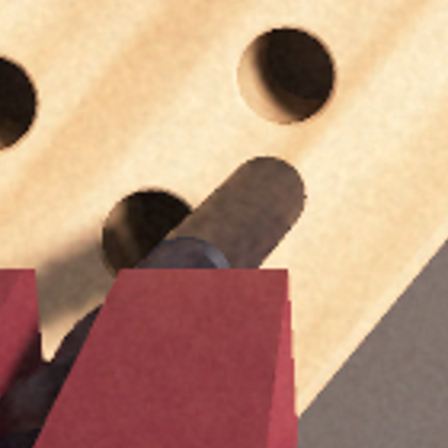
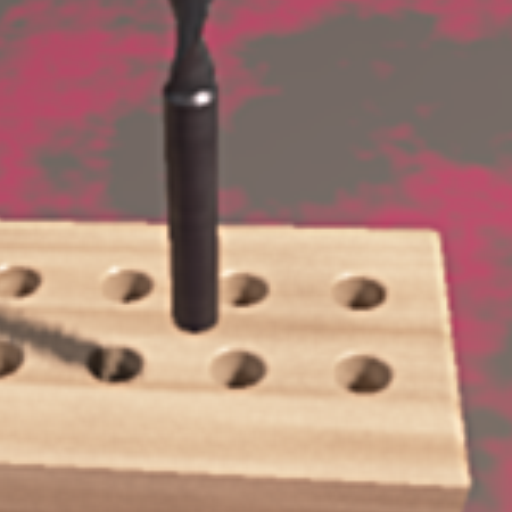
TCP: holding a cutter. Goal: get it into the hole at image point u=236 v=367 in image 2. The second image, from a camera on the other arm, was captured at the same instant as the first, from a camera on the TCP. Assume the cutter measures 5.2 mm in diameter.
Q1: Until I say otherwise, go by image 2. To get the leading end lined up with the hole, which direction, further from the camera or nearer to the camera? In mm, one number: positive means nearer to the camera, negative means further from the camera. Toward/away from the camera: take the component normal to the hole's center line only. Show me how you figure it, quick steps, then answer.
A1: Leading end at [195, 321], hole at [236, 367]
Gap along the axis ≈ 10.8 mm
Pushed straight in, it lands at [193, 391]
Its miss has a component of 25.8 px nearer to the camera
Scale that way ≈ 5.96 px/mm
Offset = 25.8 / 5.96 = 4.3 mm
Answer: -4.3
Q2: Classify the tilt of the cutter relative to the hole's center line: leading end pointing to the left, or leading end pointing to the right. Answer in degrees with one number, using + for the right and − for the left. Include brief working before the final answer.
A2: Leading end at [195, 321]
30 mm back along its center line: [189, 64]
If it were straight, that would be at [202, 64]
The difference has a component of 12.7 px to the left
At about 11.28 px/mm, that's 12.7 / 11.28 = 1.1 mm
Its back end leans asin(1.1 / 30) = 2° that way, so its leading end points to the right
Answer: 2
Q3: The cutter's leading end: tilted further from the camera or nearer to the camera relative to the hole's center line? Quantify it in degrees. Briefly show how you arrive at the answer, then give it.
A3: If it were straight, the cutter would be seen about 49° from end-on
It's seen about 49° from end-on
Its back end leans 49 - 49 = 0°
Answer: 0°
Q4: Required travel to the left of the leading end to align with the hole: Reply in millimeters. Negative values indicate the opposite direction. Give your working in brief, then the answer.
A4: Leading end at [195, 321], hole at [236, 367]
Gap along the axis ≈ 10.8 mm
Pushed straight in, it lands at [193, 391]
Its miss has a component of 41.9 px to the left
Scale that way ≈ 8.58 px/mm
Offset = 41.9 / 8.58 = 4.9 mm
Answer: -4.9
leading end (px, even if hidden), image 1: [267, 194]
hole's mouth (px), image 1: [284, 76]
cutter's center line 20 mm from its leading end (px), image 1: [211, 255]
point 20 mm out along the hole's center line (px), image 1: [241, 110]
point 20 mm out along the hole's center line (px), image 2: [245, 227]
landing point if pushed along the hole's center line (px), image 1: [289, 171]
